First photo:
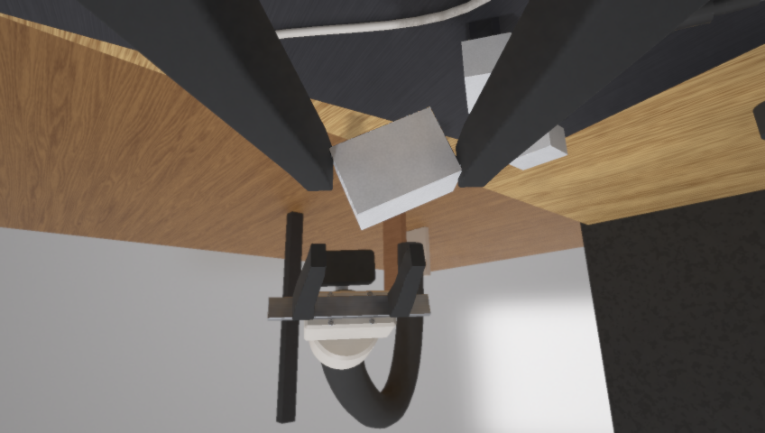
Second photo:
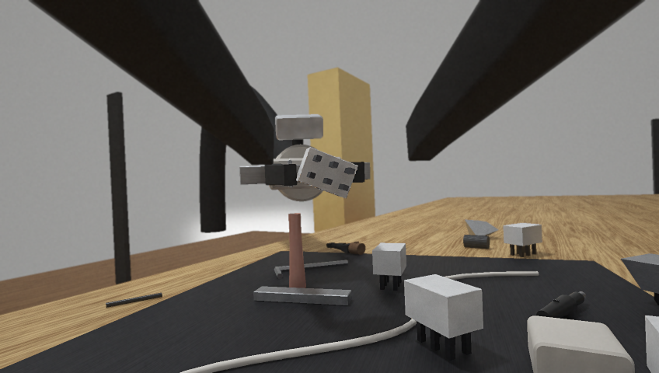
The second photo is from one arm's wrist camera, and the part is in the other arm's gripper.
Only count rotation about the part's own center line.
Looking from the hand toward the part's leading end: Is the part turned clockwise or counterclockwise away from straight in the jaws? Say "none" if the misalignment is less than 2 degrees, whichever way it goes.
Counterclockwise
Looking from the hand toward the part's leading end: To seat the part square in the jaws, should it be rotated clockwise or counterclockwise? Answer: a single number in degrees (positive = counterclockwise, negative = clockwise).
-22.6
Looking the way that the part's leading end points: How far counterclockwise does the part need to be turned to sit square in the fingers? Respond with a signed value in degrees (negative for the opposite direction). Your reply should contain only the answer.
-22.6
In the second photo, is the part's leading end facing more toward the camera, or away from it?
Toward
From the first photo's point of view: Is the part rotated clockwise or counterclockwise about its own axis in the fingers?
Counterclockwise
